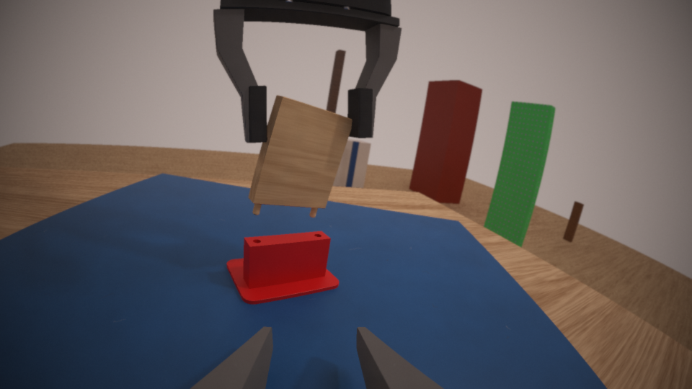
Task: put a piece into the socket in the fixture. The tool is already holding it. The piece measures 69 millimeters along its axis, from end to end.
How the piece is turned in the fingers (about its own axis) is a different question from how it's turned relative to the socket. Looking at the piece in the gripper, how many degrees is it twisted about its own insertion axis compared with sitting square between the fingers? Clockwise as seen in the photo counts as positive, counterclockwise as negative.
-14.2°
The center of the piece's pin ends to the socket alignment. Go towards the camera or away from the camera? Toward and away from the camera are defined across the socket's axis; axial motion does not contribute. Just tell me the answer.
towards
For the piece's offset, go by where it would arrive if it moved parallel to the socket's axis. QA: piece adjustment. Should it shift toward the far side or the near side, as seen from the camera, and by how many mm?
Near side, 7.0 mm
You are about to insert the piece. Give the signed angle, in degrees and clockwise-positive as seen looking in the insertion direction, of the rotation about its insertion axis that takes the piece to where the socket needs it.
+5.5°
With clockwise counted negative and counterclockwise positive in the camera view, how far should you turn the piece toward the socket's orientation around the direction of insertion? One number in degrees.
-5.5°
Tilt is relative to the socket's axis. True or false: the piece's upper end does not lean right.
false
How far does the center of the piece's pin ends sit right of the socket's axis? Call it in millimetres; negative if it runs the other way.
-3.4
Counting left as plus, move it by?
-3.4 mm
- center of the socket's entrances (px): (288, 238)
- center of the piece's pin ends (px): (285, 215)
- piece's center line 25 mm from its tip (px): (296, 177)
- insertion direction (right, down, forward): [-0.16, 0.96, 0.25]
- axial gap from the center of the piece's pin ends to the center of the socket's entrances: 12.1 mm
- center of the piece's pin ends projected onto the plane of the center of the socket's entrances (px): (283, 233)
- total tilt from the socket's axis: 9.2°
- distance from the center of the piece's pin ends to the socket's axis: 7.8 mm
